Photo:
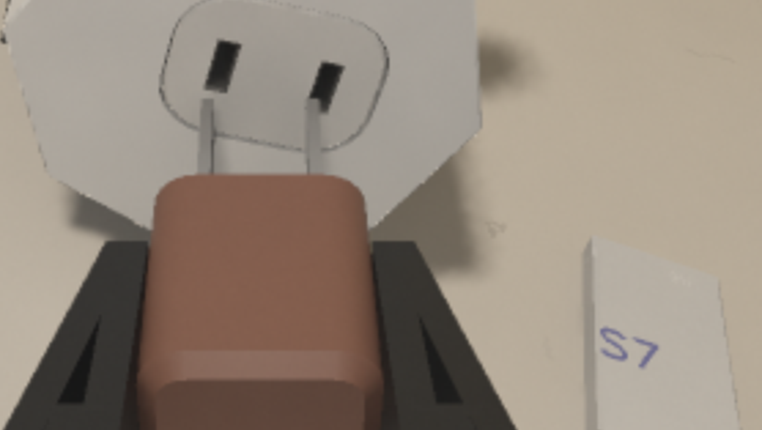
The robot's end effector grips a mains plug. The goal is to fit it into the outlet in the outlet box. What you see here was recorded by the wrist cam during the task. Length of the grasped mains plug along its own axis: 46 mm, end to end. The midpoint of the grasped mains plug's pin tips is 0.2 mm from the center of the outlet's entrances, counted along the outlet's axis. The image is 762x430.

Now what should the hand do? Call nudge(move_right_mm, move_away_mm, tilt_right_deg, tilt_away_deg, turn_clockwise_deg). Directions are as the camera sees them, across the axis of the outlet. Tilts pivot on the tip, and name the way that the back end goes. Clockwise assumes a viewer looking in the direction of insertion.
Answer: nudge(1.7, -5.8, 0, 0, 15)

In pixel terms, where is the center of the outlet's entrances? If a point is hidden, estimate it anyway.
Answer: (273, 77)

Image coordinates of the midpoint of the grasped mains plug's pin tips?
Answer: (259, 116)

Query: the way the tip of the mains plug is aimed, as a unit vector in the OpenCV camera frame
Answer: [0.00, -0.55, 0.83]

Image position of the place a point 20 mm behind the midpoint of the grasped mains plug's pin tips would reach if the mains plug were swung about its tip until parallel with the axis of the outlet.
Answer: (259, 230)

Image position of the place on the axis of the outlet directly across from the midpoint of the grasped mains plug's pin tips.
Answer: (273, 78)

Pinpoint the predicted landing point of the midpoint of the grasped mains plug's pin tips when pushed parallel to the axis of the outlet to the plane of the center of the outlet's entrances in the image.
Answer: (259, 115)
